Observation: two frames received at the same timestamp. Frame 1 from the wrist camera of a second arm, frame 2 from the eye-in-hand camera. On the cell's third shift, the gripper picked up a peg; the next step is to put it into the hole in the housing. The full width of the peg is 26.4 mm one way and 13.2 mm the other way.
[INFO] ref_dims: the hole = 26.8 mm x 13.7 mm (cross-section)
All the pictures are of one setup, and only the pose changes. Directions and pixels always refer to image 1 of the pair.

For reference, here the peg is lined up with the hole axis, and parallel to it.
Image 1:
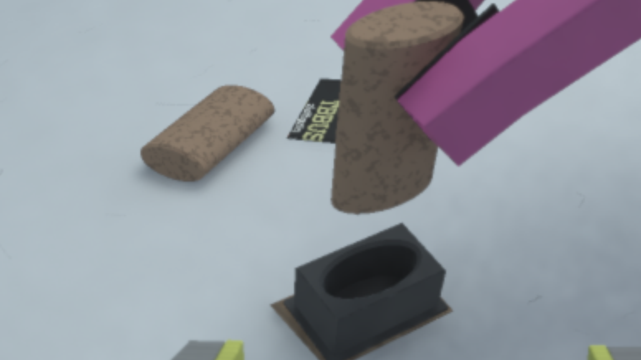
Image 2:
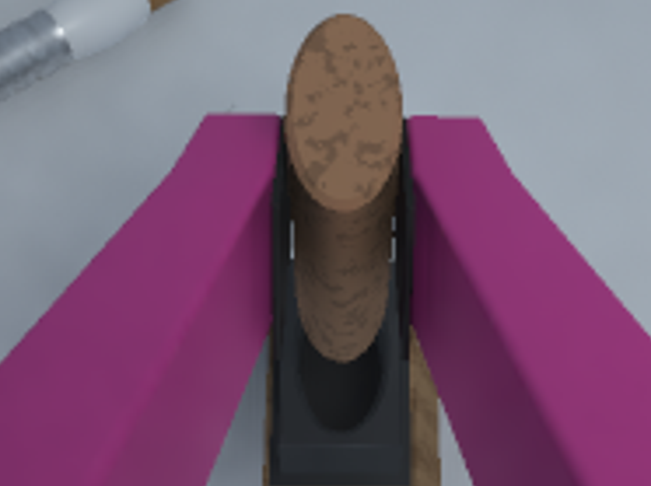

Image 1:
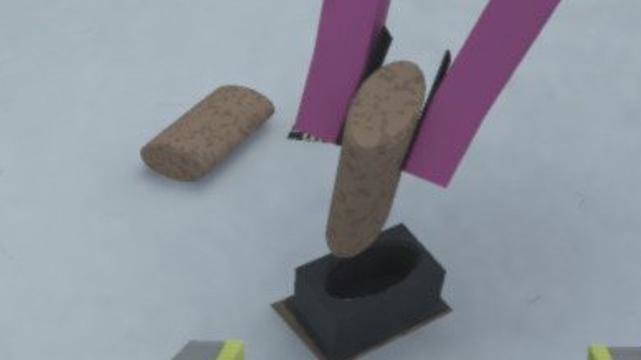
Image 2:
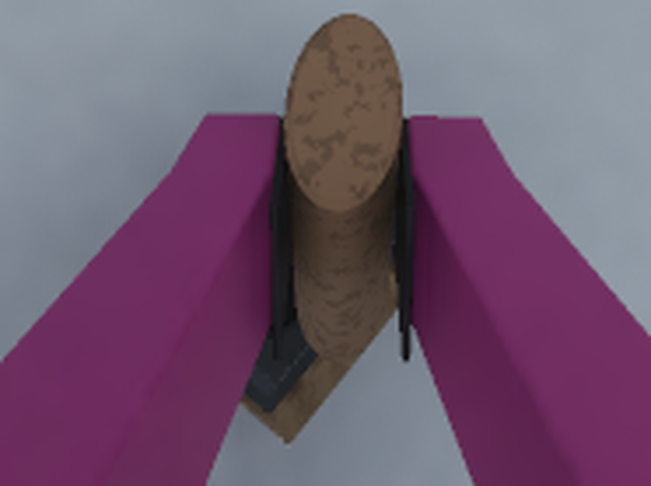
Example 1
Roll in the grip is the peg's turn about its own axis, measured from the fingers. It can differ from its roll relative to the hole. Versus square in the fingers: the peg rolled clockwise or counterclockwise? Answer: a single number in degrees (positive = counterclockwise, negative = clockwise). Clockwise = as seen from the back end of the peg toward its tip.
-4

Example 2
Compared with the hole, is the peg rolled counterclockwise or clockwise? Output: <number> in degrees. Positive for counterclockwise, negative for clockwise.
33

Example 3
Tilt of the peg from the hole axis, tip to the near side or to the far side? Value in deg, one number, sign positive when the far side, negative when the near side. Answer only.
14
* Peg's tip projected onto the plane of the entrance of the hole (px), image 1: [355, 247]
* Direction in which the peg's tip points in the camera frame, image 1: [-0.17, 0.45, 0.88]
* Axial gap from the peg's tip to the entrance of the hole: 11.5 mm

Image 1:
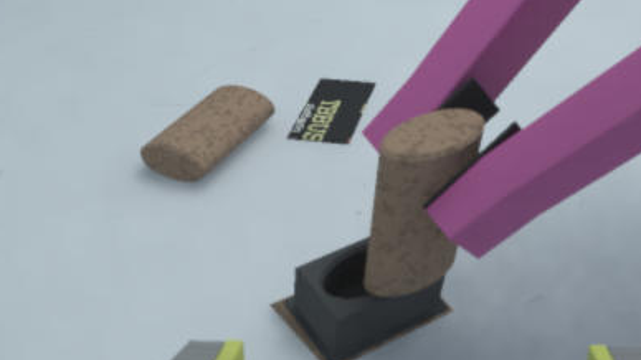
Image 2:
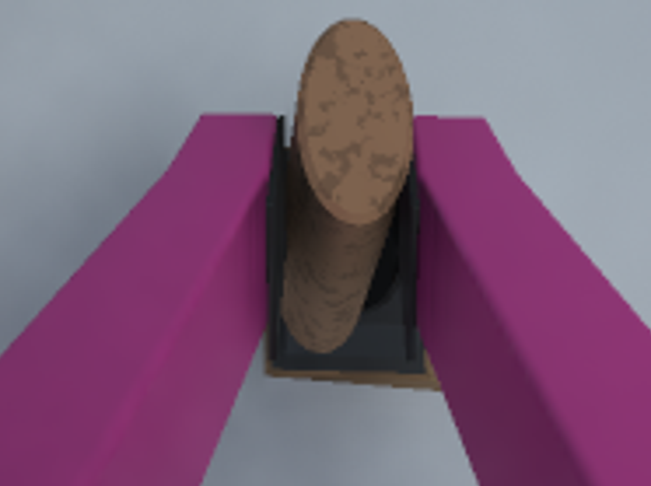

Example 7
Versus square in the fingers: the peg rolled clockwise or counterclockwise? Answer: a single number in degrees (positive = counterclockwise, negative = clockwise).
1

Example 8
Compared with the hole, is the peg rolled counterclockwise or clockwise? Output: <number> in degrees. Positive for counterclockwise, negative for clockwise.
1

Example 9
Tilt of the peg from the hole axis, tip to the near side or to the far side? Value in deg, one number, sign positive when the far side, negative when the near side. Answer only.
0
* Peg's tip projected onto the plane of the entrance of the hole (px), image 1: [410, 272]
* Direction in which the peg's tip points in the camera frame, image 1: [-0.11, 0.66, 0.74]
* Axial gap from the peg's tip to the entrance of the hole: 0.3 mm

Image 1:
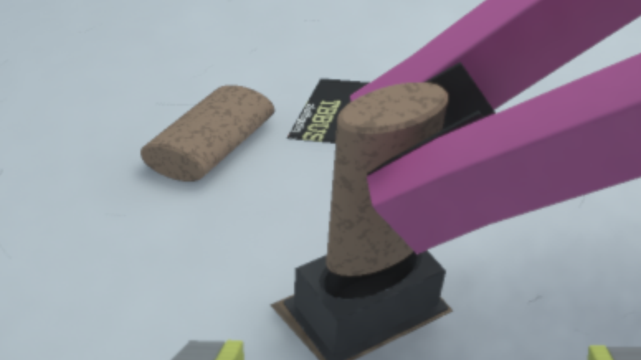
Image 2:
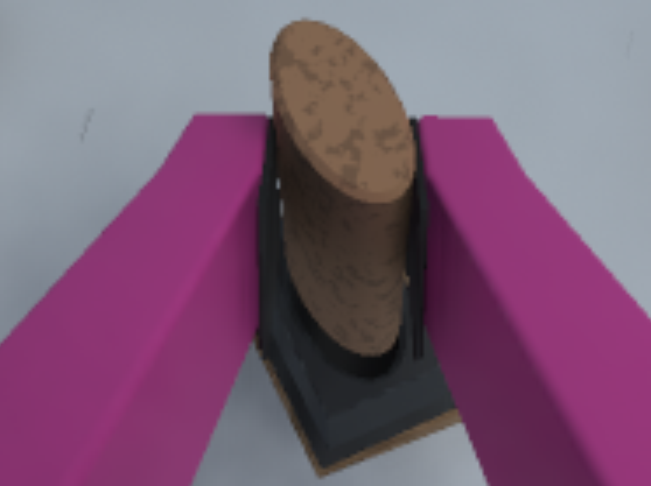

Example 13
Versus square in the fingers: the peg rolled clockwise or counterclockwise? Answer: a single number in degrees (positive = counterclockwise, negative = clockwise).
26

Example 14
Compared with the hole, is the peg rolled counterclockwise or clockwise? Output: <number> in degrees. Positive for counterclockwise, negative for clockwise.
0

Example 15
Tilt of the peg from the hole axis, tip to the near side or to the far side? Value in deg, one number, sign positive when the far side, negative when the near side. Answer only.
0
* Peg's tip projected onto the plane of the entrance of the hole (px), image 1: [371, 268]
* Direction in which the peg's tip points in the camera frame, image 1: [-0.11, 0.66, 0.74]
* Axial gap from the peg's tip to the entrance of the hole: 6.4 mm

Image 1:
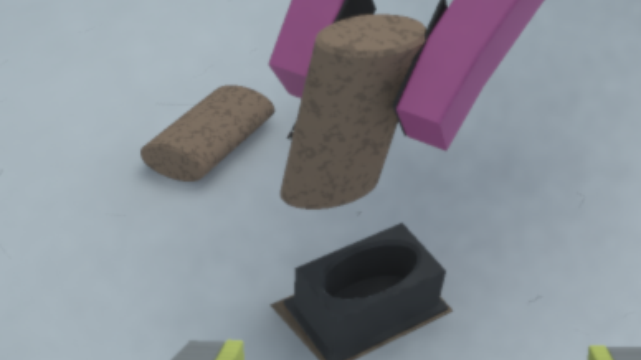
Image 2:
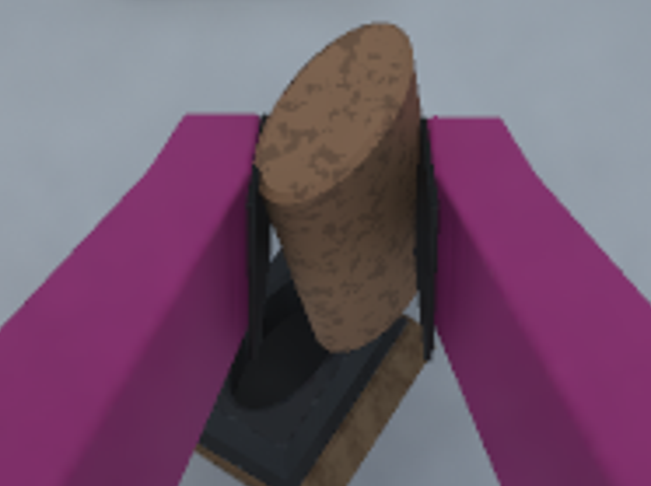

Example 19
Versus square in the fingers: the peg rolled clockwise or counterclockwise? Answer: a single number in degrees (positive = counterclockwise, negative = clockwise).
-32

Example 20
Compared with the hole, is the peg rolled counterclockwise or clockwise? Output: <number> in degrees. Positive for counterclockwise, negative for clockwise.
-1

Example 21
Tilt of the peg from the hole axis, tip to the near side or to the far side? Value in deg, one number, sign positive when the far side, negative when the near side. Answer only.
0
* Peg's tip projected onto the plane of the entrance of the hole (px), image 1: [325, 247]
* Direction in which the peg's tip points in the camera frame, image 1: [-0.25, 0.64, 0.73]
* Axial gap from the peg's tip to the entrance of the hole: 20.6 mm
